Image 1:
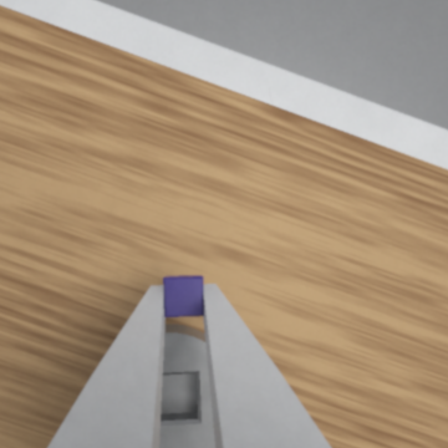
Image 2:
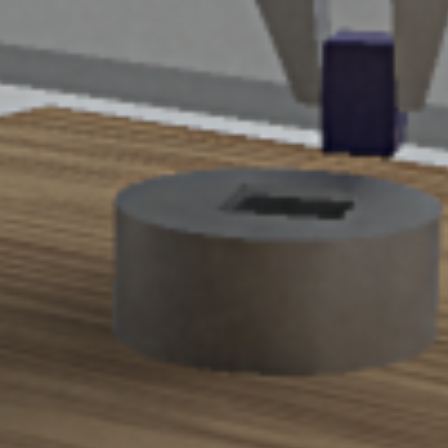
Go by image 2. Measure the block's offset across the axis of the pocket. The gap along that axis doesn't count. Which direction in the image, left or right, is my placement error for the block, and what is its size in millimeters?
Right, 13 mm

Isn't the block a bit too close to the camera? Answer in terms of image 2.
No

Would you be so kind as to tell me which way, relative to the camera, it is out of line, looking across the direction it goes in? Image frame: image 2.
Away from the camera
